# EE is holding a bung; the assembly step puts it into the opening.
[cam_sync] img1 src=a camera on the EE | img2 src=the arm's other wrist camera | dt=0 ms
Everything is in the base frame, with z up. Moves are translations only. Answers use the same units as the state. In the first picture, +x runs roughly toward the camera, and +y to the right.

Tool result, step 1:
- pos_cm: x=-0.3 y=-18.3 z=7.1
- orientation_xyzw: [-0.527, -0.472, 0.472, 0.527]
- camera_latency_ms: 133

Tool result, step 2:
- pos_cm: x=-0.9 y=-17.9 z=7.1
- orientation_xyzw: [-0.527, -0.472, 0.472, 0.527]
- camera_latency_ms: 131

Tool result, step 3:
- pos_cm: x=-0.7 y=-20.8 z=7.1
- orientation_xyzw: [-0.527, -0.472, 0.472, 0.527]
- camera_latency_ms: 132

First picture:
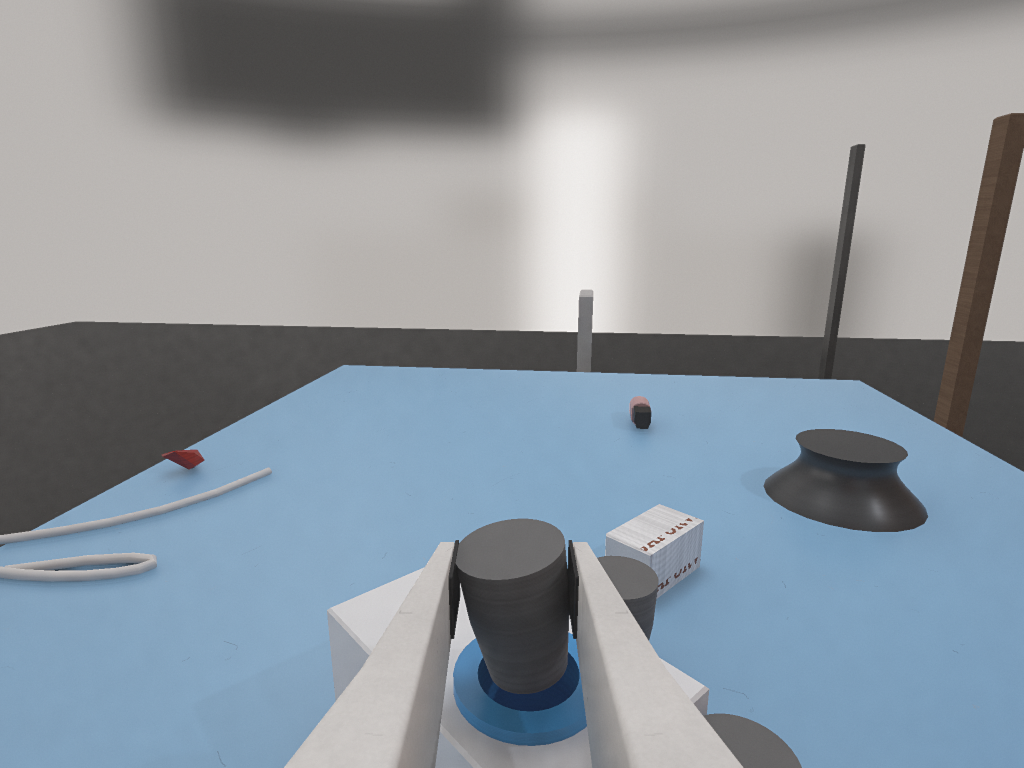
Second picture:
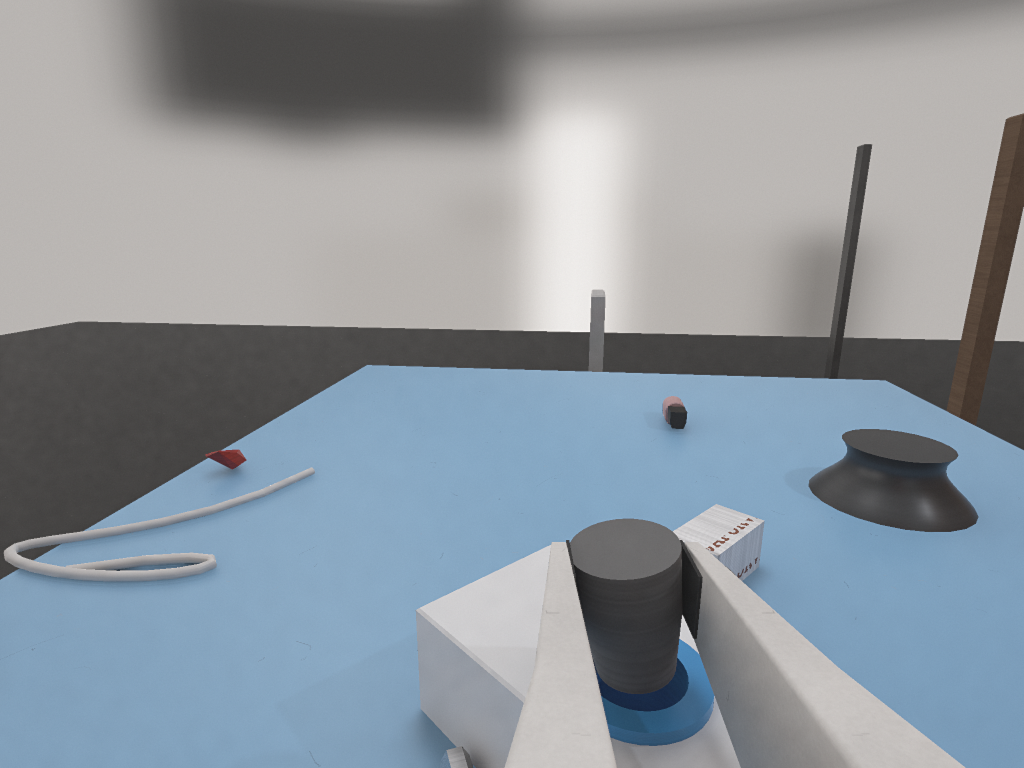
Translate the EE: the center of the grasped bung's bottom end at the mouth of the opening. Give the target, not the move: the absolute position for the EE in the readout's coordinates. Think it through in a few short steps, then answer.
Now at x=-0.7 y=-20.8 z=7.1
Move by x=0.1 y=0.0 z=-0.2
x: -0.7 + 0.1 = -0.6
y: -20.8 + 0.0 = -20.8
z: 7.1 - 0.2 = 6.9
Answer: x=-0.6 y=-20.8 z=6.9

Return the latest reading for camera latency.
132 ms
